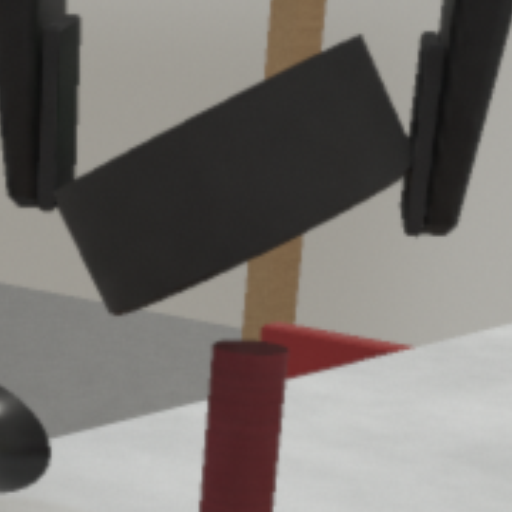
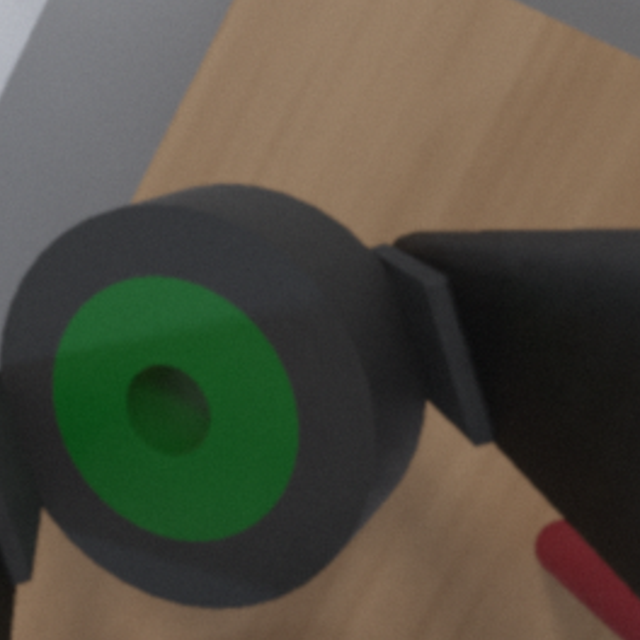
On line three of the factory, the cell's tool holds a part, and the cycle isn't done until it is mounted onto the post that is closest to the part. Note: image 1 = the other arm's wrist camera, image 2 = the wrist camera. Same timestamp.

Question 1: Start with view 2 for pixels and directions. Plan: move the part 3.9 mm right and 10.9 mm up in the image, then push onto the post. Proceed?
Not yet. That move goes the wrong way. Swing the part's rear end 29° right and 8° up in the image, pivoting on its leading end. Shift the part 3.9 mm right and 10.9 mm down in the image. Then push it straight on.
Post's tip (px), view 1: (250,347)
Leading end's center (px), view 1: (261,242)
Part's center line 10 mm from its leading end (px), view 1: (229,174)
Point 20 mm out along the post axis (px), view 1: (264,191)
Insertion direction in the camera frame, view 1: [-0.05, 0.95, 0.31]
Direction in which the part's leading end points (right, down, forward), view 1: [0.45, 0.88, 0.16]
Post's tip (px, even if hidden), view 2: (258,434)
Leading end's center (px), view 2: (238,366)
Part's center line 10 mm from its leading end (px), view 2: (201,389)
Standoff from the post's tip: 12.2 mm
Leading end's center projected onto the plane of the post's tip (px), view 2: (230,352)
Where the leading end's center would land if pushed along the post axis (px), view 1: (253,331)
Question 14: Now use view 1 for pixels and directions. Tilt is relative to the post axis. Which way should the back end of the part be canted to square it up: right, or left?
It should be canted right.
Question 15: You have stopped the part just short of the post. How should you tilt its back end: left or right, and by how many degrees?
Right, 30°
